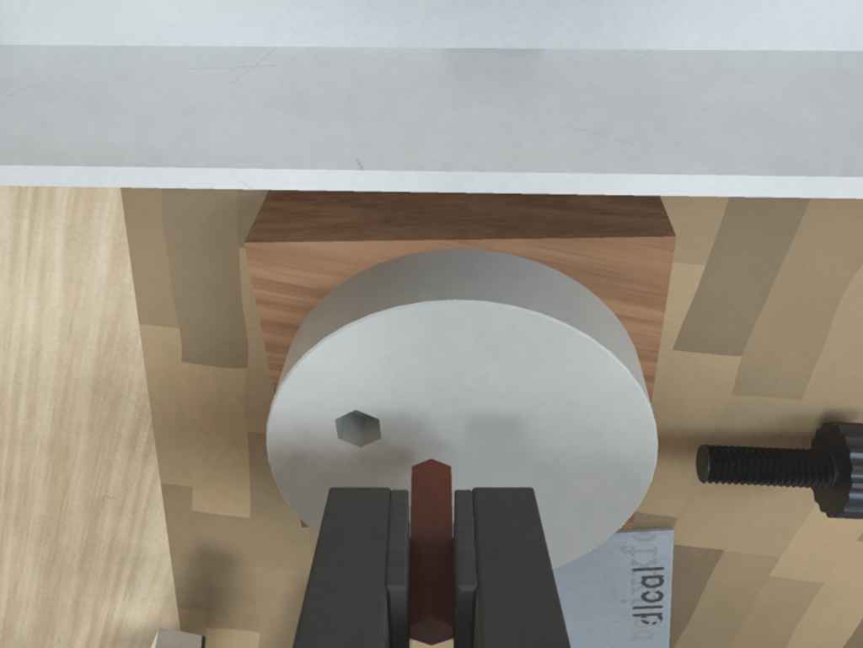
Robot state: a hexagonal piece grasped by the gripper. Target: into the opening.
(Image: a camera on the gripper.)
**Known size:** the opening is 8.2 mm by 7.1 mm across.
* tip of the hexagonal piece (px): [431, 472]
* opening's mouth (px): [358, 428]
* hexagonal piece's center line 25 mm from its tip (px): [431, 617]
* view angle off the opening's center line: 44°
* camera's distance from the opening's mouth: 13.0 cm
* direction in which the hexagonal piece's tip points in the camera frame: [0.00, -0.61, 0.79]
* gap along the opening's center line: 5.8 mm
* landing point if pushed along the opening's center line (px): [433, 446]
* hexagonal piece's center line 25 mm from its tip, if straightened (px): [422, 613]
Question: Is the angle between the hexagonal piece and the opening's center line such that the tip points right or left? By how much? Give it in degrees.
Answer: left, 3°
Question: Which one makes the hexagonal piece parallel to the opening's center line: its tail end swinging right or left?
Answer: left
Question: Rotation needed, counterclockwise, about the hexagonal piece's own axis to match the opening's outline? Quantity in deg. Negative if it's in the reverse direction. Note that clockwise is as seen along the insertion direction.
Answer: +3
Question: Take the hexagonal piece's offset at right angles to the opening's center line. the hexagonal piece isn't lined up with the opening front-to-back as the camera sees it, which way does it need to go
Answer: forward, toward the camera
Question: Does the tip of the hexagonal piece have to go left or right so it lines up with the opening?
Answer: left
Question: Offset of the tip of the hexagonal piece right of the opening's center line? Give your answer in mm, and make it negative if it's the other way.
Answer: +12.2
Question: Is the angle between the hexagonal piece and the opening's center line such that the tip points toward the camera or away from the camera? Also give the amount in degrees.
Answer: toward, 2°
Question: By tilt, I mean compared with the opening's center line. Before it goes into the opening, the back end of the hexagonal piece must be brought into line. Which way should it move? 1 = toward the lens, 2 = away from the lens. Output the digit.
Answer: 1
